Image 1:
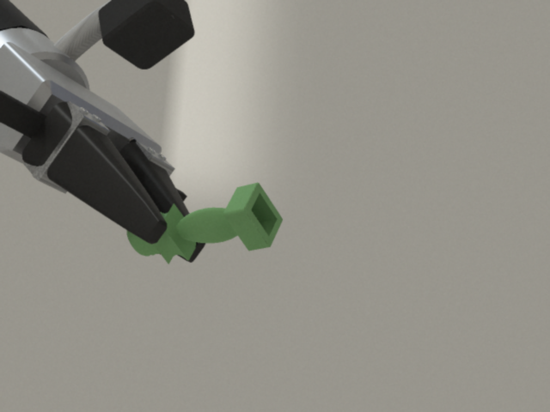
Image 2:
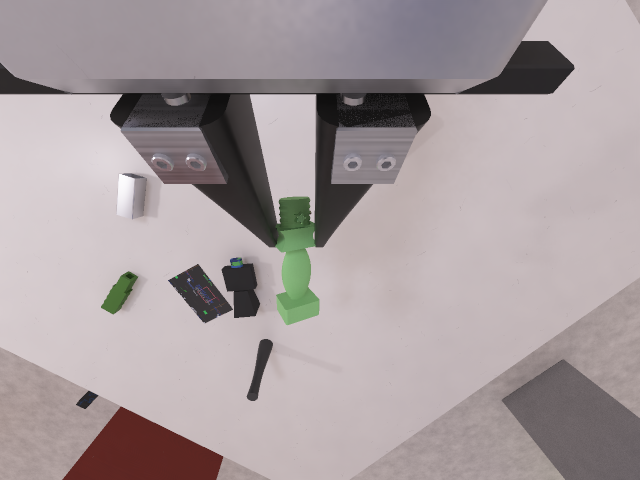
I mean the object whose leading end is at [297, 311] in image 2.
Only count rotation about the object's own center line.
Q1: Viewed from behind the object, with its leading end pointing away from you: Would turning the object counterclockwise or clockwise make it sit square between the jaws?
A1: Clockwise
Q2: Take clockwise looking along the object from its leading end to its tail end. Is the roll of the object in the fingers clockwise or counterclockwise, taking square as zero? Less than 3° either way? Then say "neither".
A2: Clockwise
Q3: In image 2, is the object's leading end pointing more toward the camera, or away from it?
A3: Away
